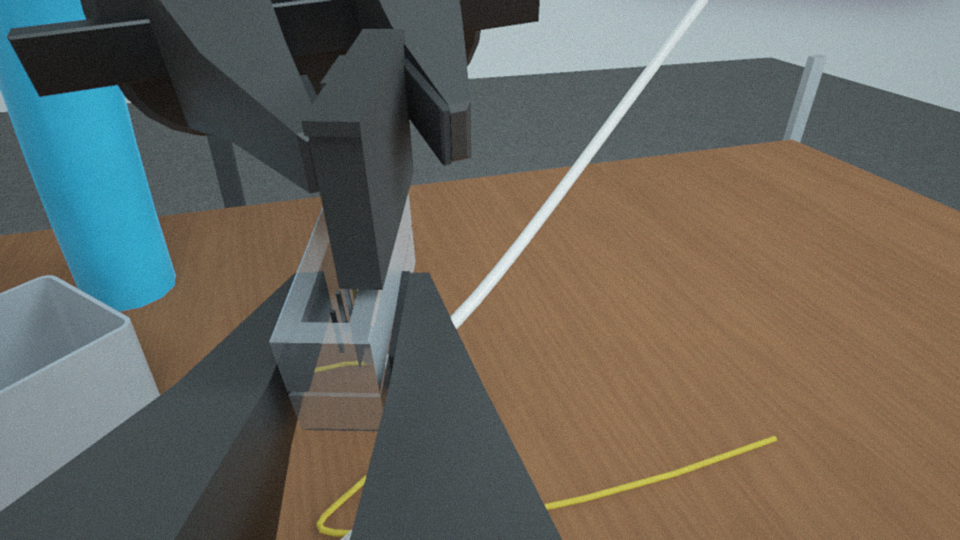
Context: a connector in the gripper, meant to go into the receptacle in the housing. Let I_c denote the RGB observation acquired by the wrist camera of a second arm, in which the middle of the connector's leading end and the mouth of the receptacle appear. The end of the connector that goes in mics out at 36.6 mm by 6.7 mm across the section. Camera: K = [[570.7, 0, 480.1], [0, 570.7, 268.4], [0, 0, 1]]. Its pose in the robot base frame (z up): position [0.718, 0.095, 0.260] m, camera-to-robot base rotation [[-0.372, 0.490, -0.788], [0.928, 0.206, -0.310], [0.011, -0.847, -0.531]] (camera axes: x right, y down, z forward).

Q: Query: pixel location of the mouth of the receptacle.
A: [349, 244]

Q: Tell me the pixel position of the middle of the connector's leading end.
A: [381, 223]

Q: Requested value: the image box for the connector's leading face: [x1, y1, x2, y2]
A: [339, 172, 413, 291]

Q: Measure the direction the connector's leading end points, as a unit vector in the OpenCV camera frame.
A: [0.00, 0.78, 0.62]

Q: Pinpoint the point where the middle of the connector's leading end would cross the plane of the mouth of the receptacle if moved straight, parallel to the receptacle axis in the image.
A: [382, 228]

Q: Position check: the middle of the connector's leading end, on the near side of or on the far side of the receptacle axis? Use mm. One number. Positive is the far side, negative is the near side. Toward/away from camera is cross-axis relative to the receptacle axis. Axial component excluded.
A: 3.0

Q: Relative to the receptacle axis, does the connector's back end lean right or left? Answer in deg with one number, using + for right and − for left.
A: 1

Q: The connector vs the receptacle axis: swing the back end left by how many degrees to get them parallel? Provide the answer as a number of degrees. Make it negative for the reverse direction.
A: 1

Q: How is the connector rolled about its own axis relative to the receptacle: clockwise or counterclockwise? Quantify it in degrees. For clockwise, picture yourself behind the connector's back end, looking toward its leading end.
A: Clockwise, 1 deg

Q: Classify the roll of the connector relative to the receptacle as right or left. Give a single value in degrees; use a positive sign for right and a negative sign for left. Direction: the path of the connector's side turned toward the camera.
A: -1

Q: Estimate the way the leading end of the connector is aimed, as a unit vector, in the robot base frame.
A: [-0.11, -0.03, -0.99]

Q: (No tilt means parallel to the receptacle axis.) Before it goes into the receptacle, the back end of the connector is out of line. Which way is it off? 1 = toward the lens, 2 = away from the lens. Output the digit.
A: 2

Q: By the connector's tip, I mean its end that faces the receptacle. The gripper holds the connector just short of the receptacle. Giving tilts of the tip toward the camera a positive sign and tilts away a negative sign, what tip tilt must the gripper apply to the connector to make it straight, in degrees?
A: -3°

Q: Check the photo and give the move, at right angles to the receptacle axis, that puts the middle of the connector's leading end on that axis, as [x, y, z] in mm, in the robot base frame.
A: [6.0, -3.2, -0.8]

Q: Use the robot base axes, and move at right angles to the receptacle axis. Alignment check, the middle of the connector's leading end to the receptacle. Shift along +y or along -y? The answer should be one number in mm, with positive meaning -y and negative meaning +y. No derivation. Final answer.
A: 3.2

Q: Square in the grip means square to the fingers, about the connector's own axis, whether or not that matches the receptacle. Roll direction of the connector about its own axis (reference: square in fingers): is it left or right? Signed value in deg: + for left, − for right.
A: 26

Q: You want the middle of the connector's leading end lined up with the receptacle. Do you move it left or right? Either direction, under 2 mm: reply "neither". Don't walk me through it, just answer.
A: Left

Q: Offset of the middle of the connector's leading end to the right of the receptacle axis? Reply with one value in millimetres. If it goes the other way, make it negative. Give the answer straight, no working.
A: 6.2

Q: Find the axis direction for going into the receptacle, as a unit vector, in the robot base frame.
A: [-0.15, -0.05, -0.99]
